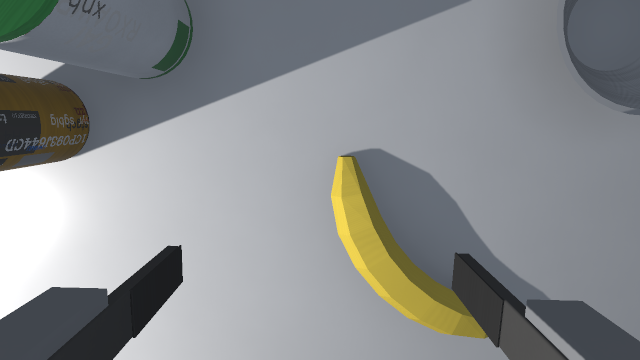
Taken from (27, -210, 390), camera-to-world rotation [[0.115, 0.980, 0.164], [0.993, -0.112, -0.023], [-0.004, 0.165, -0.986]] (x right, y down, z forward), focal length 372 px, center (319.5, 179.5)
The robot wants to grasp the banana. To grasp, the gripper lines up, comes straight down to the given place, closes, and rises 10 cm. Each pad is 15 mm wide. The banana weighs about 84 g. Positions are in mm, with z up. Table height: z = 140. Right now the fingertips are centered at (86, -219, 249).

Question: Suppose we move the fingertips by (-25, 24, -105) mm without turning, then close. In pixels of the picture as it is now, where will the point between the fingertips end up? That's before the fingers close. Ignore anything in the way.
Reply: (351, 165)

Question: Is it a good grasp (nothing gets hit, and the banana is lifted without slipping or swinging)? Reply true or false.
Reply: true
